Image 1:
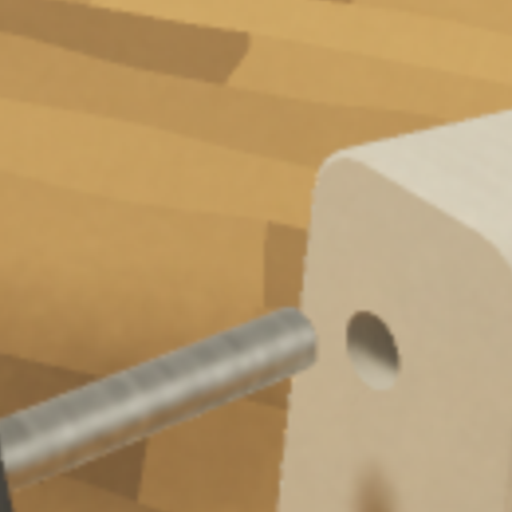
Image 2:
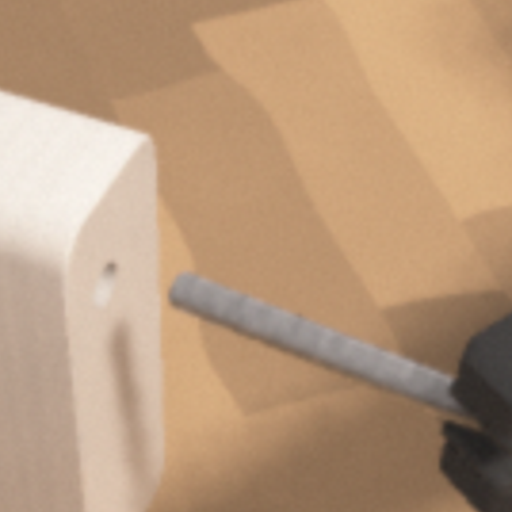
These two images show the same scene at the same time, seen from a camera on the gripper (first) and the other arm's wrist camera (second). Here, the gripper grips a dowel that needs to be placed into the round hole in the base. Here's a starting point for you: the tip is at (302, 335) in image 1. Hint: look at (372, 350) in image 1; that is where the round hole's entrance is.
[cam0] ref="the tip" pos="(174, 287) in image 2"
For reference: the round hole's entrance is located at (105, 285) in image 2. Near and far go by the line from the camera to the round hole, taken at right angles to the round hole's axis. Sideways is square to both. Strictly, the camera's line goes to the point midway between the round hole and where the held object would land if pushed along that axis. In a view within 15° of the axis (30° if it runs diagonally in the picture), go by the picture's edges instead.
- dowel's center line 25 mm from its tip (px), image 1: (32, 444)
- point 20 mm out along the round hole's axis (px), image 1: (176, 412)
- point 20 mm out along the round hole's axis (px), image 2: (275, 343)
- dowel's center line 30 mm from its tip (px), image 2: (446, 396)
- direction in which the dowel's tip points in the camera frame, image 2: [-0.88, -0.35, 0.31]
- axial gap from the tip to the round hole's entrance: 0.8 cm
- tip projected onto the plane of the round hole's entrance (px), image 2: (105, 264)
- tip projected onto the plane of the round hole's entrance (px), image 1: (379, 312)

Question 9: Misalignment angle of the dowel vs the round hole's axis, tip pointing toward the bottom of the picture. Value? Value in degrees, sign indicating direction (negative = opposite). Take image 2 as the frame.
-3

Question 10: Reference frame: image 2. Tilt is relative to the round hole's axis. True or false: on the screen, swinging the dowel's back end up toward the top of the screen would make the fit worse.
False

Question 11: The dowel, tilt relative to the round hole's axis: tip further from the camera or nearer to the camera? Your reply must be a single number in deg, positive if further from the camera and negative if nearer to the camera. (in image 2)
-3

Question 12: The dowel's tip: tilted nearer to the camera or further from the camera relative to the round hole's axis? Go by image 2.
nearer

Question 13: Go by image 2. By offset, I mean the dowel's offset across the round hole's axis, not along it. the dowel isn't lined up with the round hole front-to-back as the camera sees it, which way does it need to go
back, away from the camera

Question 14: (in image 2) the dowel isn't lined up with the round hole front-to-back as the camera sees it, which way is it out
forward, toward the camera
